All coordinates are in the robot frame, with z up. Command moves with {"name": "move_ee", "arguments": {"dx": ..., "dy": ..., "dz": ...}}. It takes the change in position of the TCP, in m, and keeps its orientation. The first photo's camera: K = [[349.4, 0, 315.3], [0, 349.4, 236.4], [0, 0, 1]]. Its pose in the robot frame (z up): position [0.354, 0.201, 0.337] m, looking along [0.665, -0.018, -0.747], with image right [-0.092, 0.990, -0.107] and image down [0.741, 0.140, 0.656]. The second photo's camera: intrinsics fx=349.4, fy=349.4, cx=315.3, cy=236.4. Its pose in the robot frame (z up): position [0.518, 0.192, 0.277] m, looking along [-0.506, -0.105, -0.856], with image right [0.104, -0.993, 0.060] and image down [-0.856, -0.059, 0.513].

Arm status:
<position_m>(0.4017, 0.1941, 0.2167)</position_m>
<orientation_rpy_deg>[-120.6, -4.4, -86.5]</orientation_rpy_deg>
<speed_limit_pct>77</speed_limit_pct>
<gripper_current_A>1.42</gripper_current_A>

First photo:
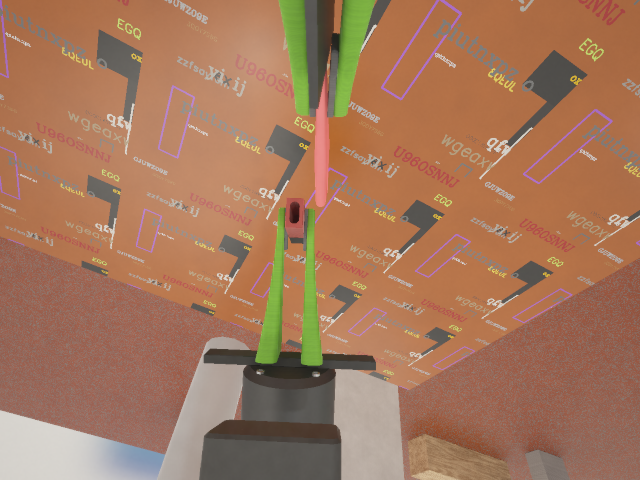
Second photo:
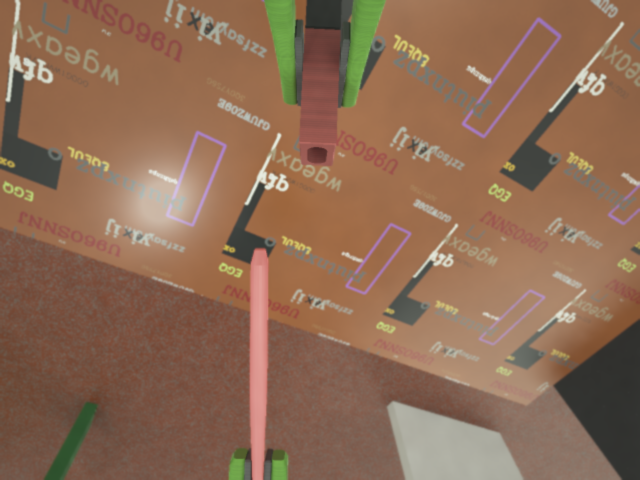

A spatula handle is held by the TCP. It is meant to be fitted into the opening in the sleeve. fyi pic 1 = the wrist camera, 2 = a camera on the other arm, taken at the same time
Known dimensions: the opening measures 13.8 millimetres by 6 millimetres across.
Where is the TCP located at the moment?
(0.4017, 0.1941, 0.2167)
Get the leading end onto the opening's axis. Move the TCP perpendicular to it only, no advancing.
{"name": "move_ee", "arguments": {"dx": 0.0012, "dy": -0.0157, "dz": 0.0016}}
